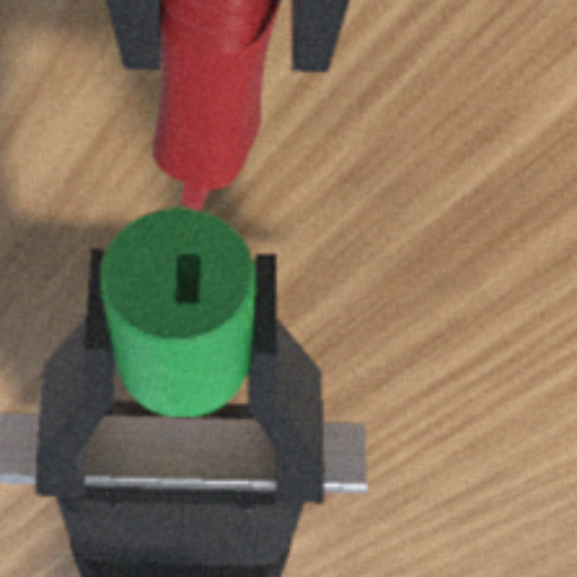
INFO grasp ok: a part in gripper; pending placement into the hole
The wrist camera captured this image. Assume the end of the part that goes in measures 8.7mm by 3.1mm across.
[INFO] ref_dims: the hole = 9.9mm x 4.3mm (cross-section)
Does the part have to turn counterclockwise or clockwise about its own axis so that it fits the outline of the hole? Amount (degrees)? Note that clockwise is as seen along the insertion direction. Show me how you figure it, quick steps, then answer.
Across its tip, its midline runs from (192, 182) to (209, 189)
Matched to the hole, that would run from (191, 185) to (210, 186)
So it's rolled about 21° clockwise
=> 21 degrees counterclockwise
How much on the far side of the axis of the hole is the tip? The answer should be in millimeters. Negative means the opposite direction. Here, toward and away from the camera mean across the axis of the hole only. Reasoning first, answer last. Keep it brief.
Tip at (200, 185), hole at (187, 277)
Gap along the axis ≈ 27.2 mm
Pushed straight in, it lands at (203, 265)
Its miss has a component of 12.0 px to the far side
Scale that way ≈ 5.03 px/mm
Offset = 12.0 / 5.03 = 2.4 mm
=> 2.4
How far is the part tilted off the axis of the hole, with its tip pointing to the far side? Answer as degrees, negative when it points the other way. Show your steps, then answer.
Tip at (200, 185)
30 mm back along its center line: (212, 87)
If it were straight, that would be at (197, 69)
The difference has a component of 17.6 px to the near side
At about 6.16 px/mm, that's 17.6 / 6.16 = 2.9 mm
Its tail end leans asin(2.9 / 30) = 6° that way, so its tip points to the far side
=> 6
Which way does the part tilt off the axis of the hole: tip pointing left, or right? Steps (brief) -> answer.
Tip at (200, 185)
30 mm back along its center line: (212, 87)
If it were straight, that would be at (197, 69)
The difference has a component of 13.6 px right
At about 7.48 px/mm, that's 13.6 / 7.48 = 1.8 mm
Its tail end leans asin(1.8 / 30) = 3° that way, so its tip points left
=> left
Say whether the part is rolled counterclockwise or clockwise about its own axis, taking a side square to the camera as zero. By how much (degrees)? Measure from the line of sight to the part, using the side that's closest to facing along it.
16 degrees clockwise
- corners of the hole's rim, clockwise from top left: (176, 252), (200, 253), (199, 303), (174, 303)
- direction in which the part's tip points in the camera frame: [-0.05, 0.34, 0.94]
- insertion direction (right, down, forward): [0.02, 0.42, 0.91]
